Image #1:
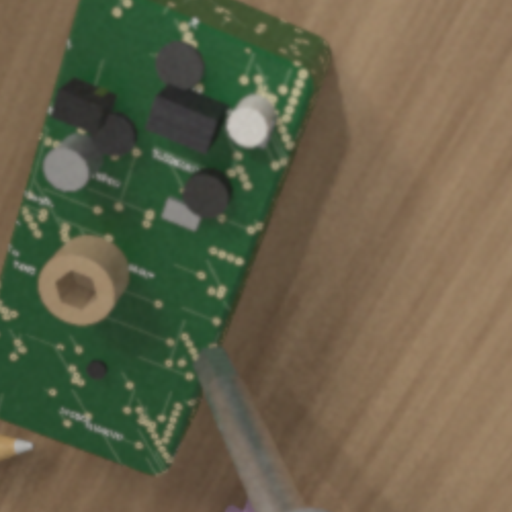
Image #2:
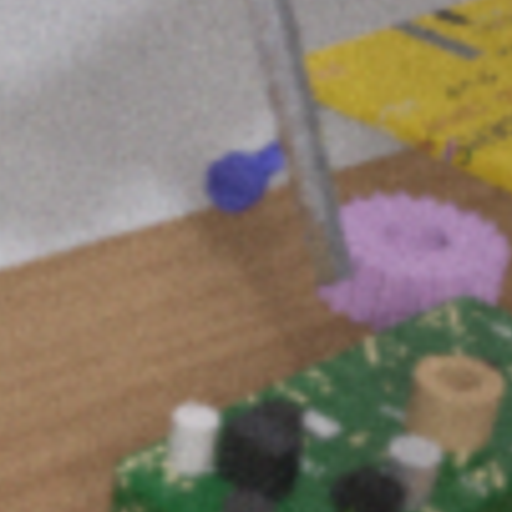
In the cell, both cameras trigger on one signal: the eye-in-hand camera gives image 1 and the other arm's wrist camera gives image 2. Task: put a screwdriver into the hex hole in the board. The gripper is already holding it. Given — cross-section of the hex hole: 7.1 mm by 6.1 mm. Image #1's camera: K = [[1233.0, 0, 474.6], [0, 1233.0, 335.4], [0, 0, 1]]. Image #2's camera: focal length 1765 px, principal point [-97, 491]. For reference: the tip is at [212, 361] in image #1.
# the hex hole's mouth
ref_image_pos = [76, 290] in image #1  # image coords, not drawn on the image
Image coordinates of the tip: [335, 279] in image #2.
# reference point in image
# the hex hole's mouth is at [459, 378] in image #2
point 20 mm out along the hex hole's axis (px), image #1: [31, 346]
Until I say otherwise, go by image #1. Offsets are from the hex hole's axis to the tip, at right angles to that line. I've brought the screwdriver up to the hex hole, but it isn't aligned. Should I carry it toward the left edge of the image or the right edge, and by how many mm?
The left edge, 21.8 mm
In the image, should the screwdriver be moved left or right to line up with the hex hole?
Left
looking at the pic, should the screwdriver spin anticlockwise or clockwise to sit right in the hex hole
clockwise
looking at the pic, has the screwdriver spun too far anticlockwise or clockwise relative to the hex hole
anticlockwise
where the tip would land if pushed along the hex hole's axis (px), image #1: [218, 348]
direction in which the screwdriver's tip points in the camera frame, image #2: [0.31, 0.88, 0.36]
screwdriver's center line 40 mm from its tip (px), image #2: [270, 16]
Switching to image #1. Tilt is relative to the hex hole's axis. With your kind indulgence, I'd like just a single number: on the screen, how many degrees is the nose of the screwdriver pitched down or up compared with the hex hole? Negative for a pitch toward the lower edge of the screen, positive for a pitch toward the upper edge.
+3°
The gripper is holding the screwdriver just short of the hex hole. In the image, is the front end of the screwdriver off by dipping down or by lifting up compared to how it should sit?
up
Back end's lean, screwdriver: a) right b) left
a
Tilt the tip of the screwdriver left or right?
Right
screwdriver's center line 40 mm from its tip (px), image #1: [277, 503]
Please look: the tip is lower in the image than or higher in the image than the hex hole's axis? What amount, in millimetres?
lower, 10.0 mm
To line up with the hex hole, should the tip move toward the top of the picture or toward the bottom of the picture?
up
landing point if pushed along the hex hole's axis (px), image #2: [329, 305]
